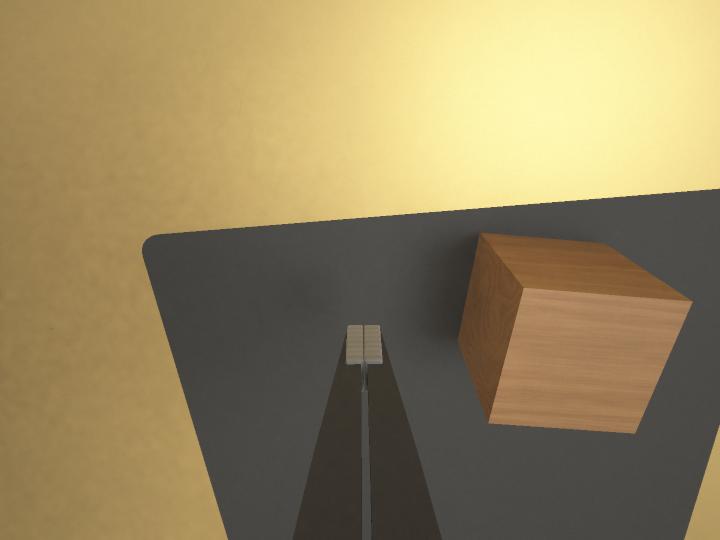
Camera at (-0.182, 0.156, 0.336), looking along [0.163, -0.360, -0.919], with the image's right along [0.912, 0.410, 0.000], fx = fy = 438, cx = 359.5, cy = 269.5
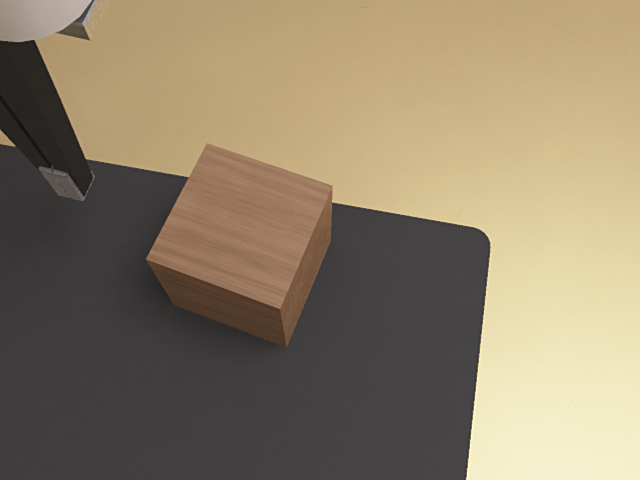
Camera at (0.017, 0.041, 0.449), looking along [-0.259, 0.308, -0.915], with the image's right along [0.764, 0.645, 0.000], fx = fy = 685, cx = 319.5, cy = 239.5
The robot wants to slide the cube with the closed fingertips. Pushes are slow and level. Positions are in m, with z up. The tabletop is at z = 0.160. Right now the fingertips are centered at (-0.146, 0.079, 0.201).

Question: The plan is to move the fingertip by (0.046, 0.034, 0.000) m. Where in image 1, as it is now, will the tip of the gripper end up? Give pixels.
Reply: (524, 309)

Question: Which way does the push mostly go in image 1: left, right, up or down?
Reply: right

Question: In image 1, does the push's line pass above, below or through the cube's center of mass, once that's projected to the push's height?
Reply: Above it

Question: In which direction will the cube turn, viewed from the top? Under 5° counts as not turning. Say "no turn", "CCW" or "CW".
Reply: CW

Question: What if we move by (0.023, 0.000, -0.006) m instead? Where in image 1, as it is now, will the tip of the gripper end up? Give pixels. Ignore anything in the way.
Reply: (418, 351)

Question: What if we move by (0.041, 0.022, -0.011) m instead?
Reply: (485, 316)

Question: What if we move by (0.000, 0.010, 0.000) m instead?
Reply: (375, 317)
